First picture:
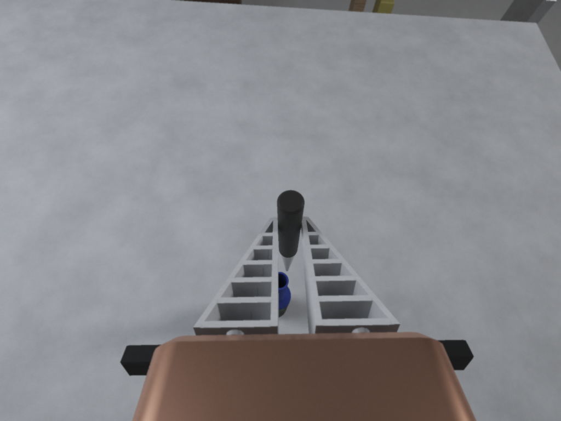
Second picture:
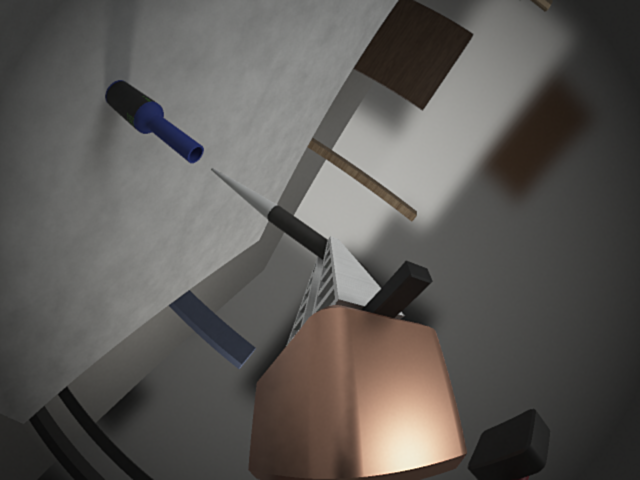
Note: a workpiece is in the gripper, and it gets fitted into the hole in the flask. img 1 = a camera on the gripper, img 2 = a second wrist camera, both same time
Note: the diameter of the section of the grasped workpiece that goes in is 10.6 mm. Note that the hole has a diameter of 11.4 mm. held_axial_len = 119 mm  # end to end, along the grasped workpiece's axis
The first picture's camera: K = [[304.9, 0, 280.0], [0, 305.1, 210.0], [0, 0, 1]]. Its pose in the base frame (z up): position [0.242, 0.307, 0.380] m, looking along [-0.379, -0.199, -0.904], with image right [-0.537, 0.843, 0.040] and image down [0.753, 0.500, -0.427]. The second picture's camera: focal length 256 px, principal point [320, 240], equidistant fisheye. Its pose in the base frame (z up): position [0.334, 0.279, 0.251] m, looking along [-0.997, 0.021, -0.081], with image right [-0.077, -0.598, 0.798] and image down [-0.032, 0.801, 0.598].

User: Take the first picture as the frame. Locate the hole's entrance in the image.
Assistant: [279, 280]
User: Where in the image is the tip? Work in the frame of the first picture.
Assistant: [286, 270]
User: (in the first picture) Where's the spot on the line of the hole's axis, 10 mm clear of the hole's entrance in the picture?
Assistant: [280, 277]
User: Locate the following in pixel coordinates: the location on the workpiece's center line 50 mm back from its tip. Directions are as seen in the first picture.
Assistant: [288, 250]
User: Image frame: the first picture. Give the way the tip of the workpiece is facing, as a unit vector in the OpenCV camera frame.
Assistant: [0.01, 0.41, 0.91]
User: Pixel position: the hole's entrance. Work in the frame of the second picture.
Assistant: [195, 154]
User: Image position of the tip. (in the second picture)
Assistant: [212, 169]
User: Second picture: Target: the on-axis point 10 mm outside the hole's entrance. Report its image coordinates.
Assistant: [205, 161]
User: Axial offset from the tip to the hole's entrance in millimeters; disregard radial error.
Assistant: 13.7 mm
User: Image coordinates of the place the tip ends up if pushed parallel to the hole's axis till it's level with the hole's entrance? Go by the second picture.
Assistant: [199, 159]
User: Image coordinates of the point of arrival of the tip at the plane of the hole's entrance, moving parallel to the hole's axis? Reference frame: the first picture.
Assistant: [285, 274]
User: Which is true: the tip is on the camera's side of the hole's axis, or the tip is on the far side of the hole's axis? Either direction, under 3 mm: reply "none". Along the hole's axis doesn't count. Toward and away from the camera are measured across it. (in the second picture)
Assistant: Far side
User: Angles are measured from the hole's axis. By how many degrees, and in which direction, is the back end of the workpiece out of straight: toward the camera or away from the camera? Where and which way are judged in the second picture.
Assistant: 2°, toward the camera
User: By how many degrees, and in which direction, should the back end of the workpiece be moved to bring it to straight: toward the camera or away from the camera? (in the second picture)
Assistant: 2°, away from the camera
